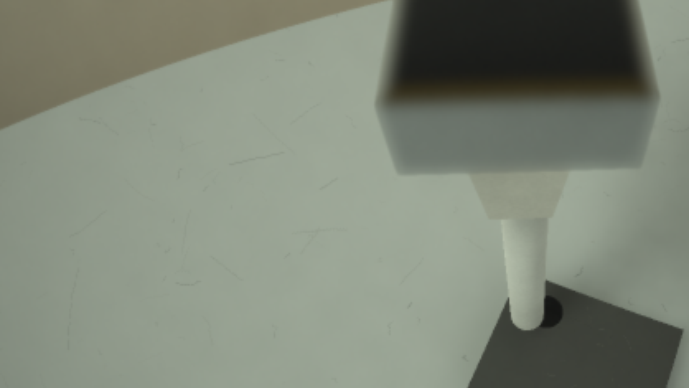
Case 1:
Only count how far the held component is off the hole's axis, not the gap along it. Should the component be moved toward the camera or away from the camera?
away from the camera
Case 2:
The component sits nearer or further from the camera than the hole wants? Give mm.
Nearer, 6 mm.
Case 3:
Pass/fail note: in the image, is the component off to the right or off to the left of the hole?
Off to the left
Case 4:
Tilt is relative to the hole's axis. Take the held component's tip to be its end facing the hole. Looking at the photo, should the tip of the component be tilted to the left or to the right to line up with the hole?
To the left.
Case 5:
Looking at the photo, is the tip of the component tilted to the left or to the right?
To the right.
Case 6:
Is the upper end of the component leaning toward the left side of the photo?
Yes
